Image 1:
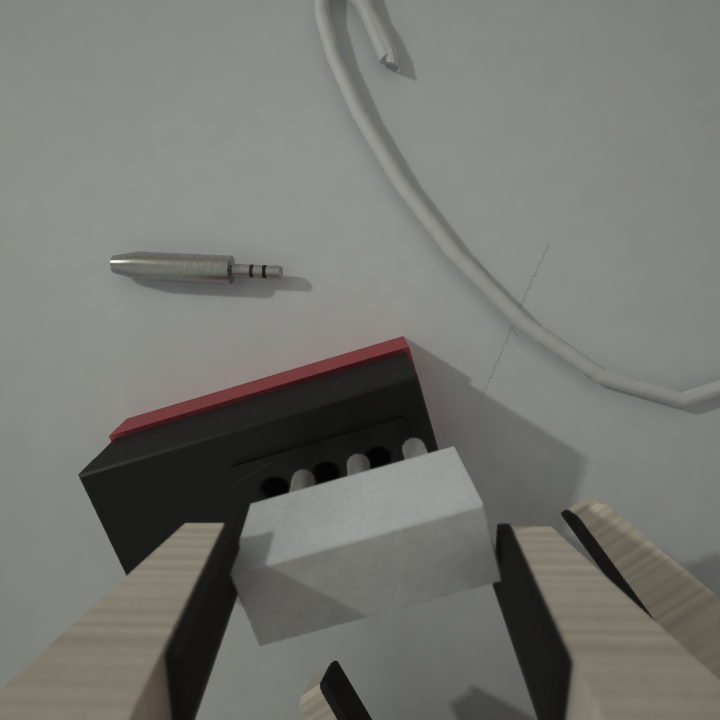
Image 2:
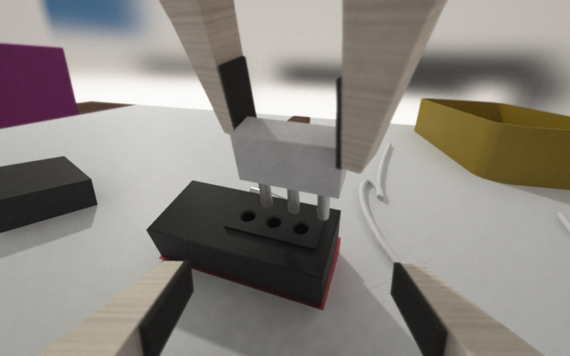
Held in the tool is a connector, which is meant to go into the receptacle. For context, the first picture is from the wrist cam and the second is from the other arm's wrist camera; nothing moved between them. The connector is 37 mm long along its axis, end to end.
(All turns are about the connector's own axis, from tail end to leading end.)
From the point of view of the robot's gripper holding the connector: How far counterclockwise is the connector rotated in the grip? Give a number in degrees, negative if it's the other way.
16
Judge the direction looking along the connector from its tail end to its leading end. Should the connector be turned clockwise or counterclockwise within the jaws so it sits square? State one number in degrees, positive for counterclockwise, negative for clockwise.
-16
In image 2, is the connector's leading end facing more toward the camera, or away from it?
Away
